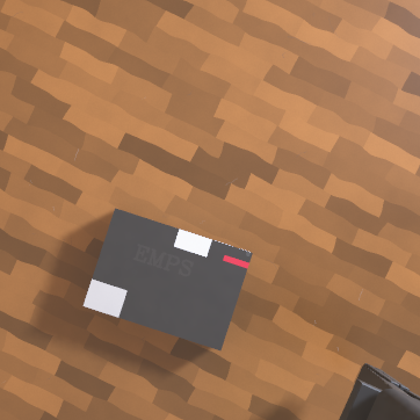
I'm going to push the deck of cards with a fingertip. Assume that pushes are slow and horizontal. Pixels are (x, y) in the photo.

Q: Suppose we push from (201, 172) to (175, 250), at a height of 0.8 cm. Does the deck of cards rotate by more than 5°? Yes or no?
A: No
